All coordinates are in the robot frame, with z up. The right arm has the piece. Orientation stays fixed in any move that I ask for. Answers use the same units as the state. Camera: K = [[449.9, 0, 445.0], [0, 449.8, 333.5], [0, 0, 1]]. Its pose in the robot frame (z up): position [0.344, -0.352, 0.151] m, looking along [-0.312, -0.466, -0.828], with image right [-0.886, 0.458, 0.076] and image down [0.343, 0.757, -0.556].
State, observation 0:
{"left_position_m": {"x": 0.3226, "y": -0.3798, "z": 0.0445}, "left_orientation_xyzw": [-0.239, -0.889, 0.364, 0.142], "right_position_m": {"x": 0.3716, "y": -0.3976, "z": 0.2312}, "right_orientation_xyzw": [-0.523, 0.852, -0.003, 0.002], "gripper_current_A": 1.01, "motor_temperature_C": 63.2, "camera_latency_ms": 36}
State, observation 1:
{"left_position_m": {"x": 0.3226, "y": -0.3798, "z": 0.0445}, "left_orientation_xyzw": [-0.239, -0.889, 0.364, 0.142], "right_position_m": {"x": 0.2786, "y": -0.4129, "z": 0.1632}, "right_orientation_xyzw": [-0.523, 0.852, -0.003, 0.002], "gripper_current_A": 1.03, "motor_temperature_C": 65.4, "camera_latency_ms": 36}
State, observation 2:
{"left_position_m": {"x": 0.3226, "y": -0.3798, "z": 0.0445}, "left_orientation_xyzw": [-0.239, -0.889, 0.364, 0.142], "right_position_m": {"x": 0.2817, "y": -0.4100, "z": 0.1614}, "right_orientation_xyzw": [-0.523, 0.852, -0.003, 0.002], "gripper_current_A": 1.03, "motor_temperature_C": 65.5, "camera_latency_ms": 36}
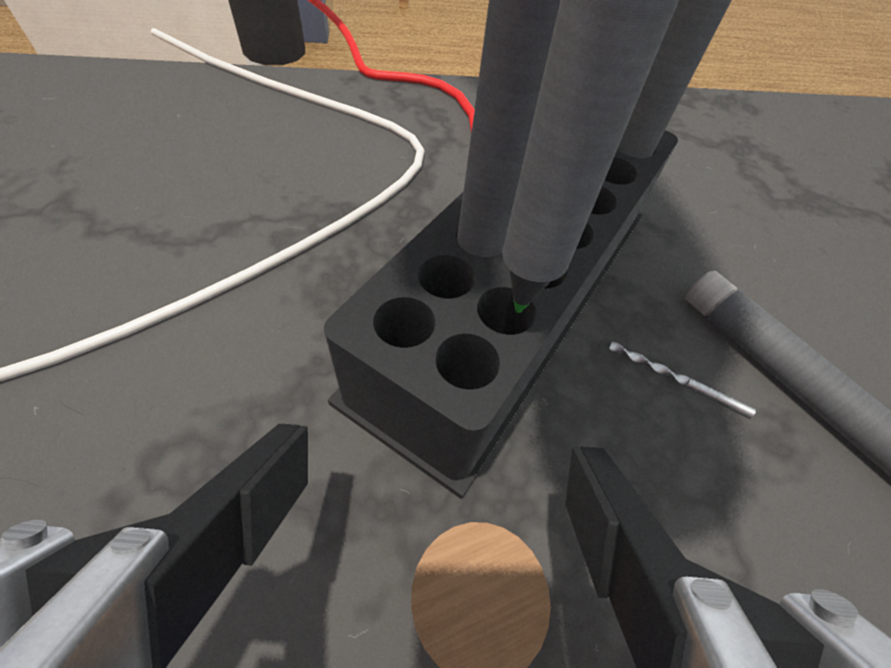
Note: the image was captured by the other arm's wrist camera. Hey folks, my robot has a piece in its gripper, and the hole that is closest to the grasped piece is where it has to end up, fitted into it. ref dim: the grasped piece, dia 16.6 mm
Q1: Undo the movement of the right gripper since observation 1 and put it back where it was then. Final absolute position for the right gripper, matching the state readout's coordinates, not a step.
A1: {"x": 0.2786, "y": -0.4129, "z": 0.1632}
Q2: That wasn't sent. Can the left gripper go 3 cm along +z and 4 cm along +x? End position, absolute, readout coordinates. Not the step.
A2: {"x": 0.3626, "y": -0.3798, "z": 0.0745}
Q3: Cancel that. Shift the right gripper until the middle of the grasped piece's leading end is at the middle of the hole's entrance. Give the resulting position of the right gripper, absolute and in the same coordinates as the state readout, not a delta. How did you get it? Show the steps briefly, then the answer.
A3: Now at {"x": 0.2817, "y": -0.4100, "z": 0.1614}
Move by {"x": 0.0021, "y": -0.0025, "z": -0.0018}
x: 0.2817 + 0.0021 = 0.2838
y: -0.4100 - 0.0025 = -0.4125
z: 0.1614 - 0.0018 = 0.1596
=> {"x": 0.2838, "y": -0.4125, "z": 0.1596}
